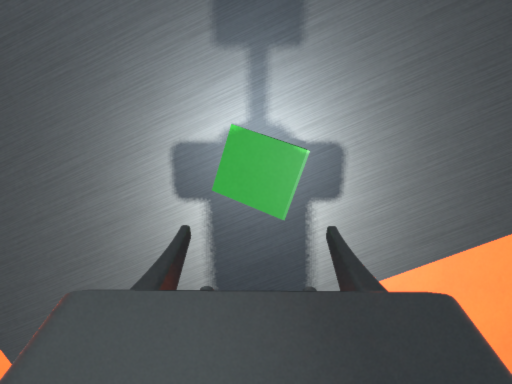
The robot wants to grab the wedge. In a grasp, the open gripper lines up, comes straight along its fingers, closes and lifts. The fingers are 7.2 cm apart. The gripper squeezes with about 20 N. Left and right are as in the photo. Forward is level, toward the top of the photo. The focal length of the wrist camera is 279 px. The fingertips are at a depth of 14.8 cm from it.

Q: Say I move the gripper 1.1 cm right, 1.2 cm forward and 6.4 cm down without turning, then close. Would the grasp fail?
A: Yes.
